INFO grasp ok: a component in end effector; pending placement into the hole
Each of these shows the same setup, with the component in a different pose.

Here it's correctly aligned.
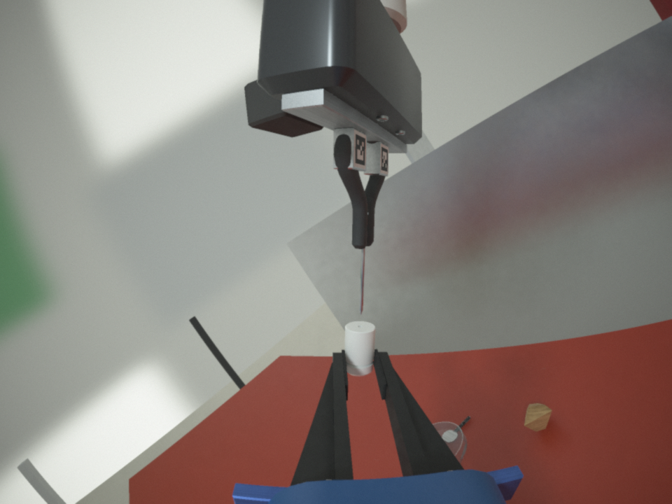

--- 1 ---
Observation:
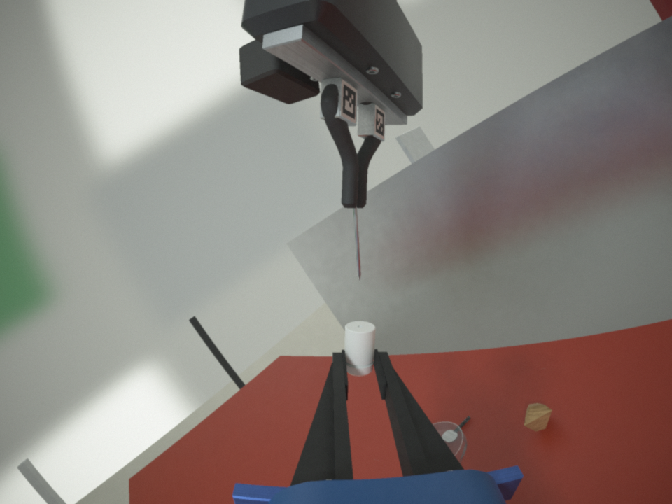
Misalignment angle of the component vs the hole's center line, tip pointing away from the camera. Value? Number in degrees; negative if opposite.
+4.1
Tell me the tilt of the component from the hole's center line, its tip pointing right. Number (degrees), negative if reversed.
+4.8
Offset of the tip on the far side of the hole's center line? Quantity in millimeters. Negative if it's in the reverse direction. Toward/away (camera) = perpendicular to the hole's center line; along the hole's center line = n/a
-3.8
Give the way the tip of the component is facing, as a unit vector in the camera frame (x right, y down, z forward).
[0.07, 0.97, 0.23]

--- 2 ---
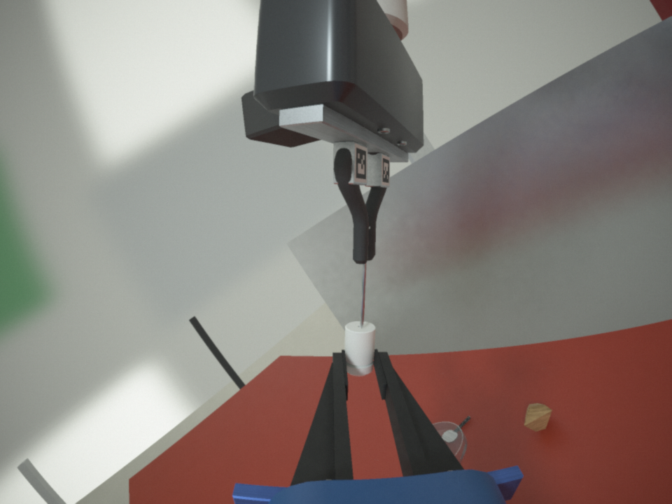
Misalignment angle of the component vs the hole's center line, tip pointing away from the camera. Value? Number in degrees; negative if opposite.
+1.2
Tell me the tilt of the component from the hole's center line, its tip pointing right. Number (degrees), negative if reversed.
-0.4
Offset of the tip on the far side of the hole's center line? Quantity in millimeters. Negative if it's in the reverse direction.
-3.2
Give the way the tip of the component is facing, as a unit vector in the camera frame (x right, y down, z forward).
[-0.02, 0.98, 0.19]

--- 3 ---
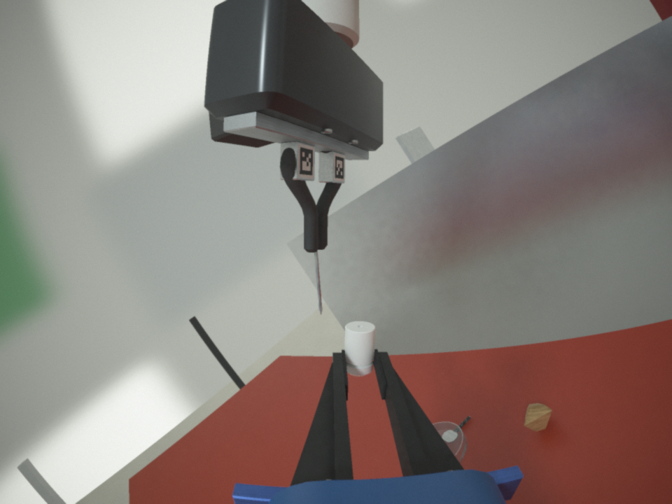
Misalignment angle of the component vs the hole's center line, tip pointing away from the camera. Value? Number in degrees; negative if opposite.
-2.7
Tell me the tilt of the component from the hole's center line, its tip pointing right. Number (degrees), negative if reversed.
+4.9
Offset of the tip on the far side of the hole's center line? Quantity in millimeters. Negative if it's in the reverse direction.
+9.3
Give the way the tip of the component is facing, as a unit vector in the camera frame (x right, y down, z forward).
[0.07, 0.99, 0.12]

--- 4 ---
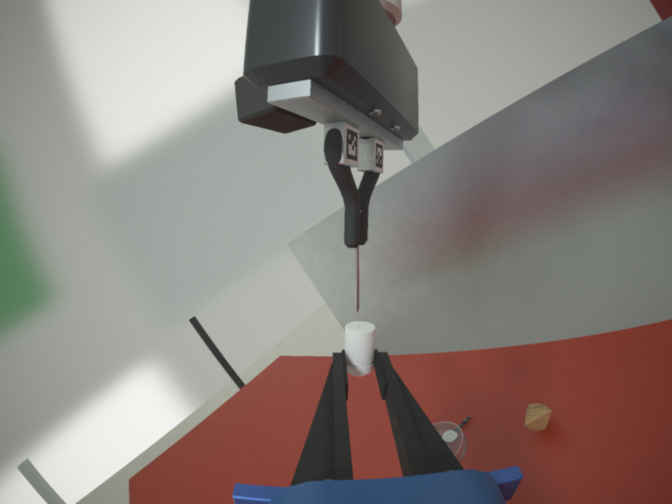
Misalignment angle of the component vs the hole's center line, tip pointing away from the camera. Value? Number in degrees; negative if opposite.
+4.6
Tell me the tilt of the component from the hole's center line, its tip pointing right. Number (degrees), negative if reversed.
+1.8
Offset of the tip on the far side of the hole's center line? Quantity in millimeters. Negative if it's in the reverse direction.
-1.7
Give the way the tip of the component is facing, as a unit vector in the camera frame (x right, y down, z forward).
[0.02, 0.97, 0.25]

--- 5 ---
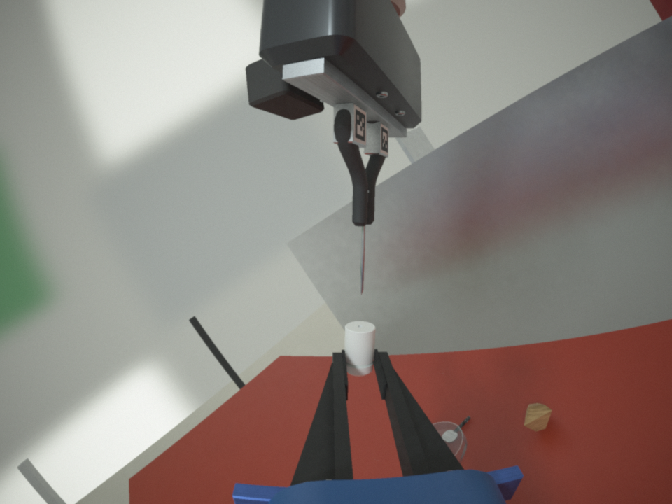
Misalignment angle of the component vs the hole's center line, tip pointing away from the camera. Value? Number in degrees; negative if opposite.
+0.2
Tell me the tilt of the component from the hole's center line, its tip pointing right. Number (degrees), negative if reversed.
-0.1
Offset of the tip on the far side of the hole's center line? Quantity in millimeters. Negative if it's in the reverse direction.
+0.2
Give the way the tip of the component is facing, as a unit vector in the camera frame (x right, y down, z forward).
[-0.02, 0.98, 0.18]

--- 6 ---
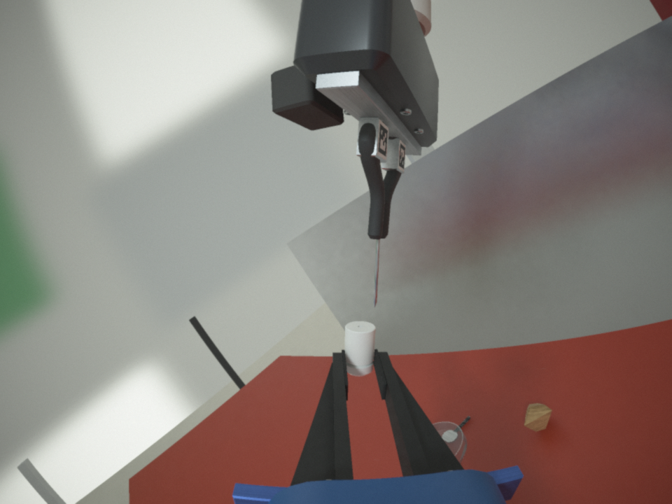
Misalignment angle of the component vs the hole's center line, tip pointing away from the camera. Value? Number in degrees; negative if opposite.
-2.1
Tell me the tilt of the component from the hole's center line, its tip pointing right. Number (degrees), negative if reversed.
-0.6
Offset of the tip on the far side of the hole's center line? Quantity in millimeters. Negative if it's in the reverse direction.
+1.0
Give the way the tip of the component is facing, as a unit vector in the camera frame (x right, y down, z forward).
[-0.03, 0.99, 0.14]

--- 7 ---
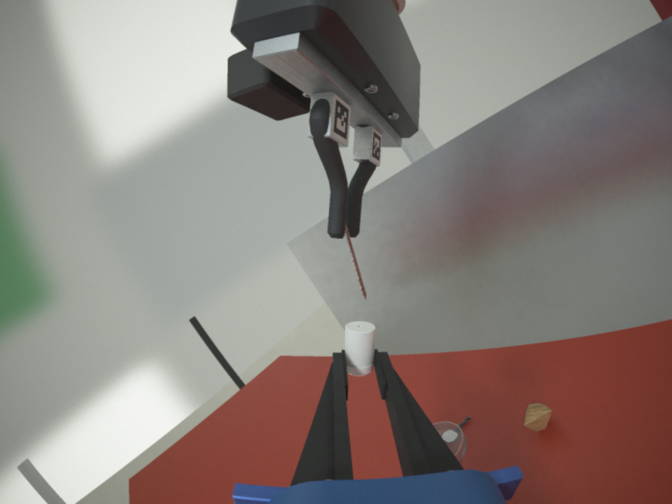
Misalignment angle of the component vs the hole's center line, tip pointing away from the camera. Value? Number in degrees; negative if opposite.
+20.2
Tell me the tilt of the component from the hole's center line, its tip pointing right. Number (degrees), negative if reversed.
+14.8
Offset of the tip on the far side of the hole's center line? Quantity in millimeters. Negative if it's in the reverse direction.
-4.9
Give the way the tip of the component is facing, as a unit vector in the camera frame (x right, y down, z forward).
[0.27, 0.85, 0.46]
